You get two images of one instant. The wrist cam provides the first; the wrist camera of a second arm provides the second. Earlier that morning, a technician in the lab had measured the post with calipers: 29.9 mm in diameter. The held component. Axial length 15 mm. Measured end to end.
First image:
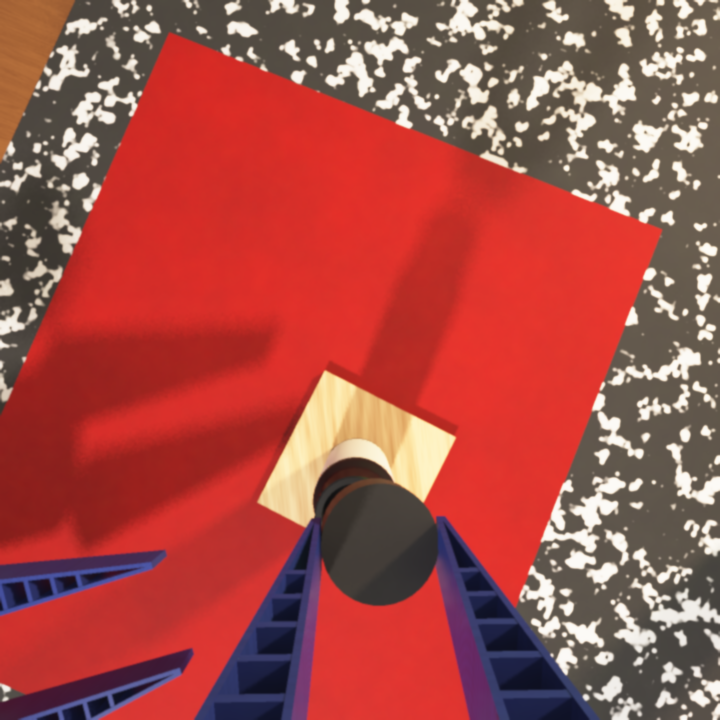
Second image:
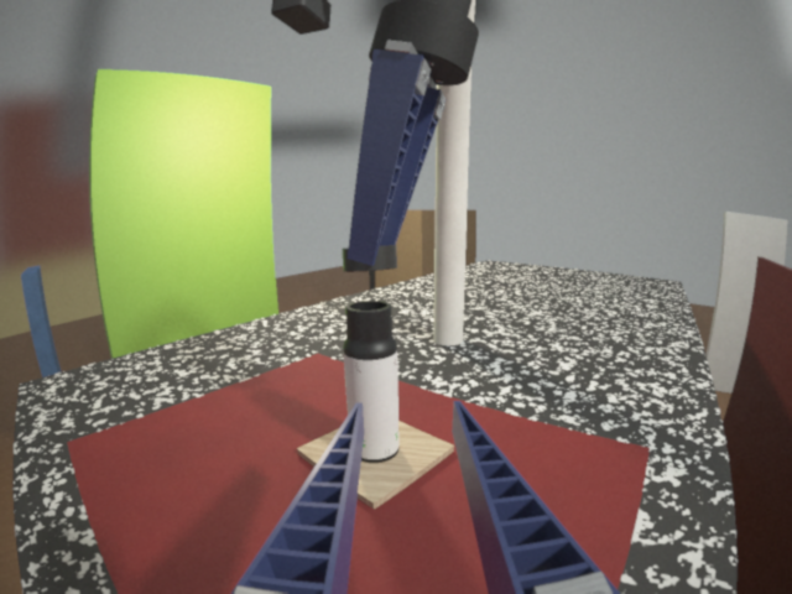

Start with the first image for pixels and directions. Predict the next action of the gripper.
Tilt the held component's rear end 5° to the left and 4° toward the bottom of the picture, pivoting on its leading end. Move the held component 6.6 mm to the left. Then push it straight on.
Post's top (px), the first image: [355, 517]
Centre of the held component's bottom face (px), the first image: [375, 533]
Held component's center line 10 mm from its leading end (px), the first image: [378, 540]
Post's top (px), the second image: [368, 305]
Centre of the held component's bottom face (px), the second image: [370, 269]
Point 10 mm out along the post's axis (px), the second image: [367, 290]
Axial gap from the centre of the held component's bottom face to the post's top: 22.2 mm
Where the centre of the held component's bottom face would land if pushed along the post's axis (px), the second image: [371, 303]
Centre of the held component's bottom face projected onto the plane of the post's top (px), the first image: [373, 516]
